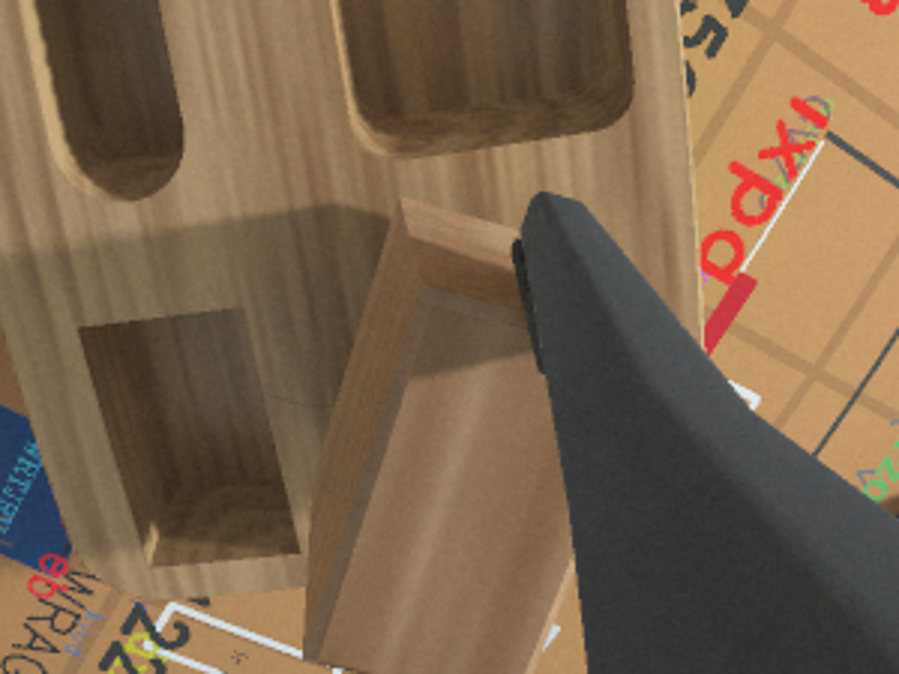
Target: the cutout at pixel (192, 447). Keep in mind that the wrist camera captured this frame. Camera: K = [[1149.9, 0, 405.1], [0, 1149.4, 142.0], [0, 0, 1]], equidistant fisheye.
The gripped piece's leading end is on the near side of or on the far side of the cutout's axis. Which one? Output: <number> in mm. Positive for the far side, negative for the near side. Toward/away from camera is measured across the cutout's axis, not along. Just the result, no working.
-19.8
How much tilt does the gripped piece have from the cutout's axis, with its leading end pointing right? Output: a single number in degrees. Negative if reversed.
-1
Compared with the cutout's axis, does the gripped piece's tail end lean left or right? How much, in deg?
right, 1°
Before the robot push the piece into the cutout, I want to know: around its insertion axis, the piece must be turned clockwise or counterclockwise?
Counterclockwise
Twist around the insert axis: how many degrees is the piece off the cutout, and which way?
26°, clockwise
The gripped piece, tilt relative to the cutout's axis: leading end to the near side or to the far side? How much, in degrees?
far side, 9°
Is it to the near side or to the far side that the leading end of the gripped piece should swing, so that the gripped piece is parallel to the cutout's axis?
near side
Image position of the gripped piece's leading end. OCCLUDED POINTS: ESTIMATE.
(437, 362)
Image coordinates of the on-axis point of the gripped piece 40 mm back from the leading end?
(470, 495)
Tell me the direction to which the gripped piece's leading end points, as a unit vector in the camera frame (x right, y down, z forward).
[-0.05, -0.13, 0.99]
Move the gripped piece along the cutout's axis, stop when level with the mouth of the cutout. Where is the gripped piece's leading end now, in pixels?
(435, 345)
